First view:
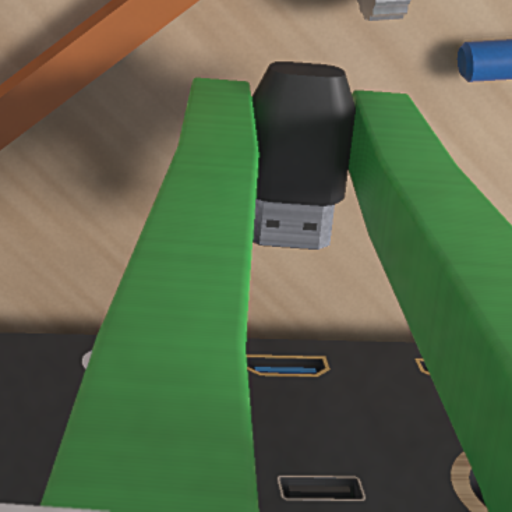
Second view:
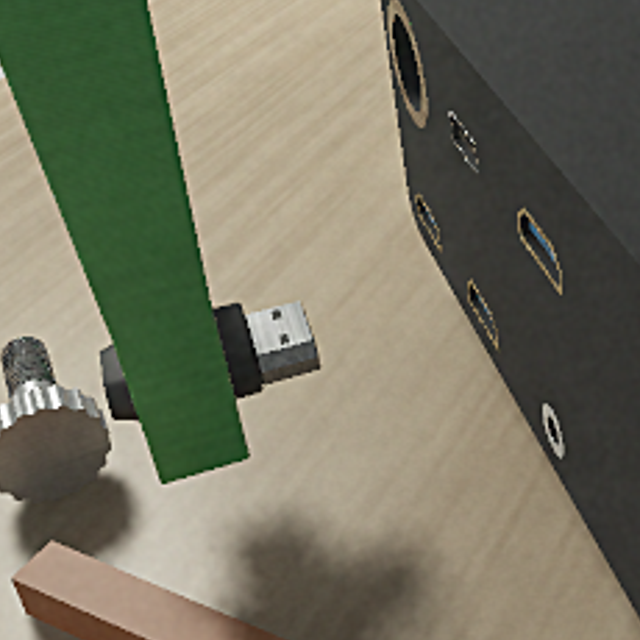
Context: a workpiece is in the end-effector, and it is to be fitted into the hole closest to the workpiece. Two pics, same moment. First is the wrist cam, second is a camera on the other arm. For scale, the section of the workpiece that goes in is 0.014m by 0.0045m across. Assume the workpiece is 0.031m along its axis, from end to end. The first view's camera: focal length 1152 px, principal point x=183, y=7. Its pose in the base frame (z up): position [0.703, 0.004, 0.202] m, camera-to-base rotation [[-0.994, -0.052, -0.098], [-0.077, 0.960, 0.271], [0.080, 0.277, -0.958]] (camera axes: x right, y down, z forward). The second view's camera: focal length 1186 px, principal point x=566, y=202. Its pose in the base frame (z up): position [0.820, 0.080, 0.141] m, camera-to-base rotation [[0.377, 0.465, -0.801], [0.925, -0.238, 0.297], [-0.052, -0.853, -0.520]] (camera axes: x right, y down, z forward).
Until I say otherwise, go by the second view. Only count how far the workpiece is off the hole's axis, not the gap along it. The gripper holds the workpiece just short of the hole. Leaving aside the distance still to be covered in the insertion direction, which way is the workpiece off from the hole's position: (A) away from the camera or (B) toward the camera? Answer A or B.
B
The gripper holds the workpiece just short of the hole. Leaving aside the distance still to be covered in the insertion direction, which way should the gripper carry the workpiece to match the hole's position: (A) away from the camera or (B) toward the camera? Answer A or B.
A
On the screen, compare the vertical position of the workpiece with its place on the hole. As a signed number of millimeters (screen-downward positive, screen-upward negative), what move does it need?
+4.6 mm
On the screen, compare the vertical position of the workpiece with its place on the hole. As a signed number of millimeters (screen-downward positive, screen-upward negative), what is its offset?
-4.6 mm
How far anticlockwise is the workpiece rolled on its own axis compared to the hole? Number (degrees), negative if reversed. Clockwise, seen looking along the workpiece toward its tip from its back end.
-5
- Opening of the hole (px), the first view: x=285, y=365
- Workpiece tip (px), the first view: x=287, y=242
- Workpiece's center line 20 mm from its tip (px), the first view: x=300, y=131
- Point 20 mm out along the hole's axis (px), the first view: x=297, y=267
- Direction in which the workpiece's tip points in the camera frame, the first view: [-0.08, 0.96, 0.27]
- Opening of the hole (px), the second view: x=482, y=311
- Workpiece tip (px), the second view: x=309, y=330
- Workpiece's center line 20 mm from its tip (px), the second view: x=180, y=365
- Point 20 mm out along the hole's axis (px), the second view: x=368, y=343
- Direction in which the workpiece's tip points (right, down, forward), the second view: [0.92, -0.24, 0.30]
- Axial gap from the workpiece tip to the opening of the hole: 29.3 mm
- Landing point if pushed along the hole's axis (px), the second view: x=485, y=282
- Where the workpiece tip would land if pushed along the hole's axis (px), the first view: x=270, y=394
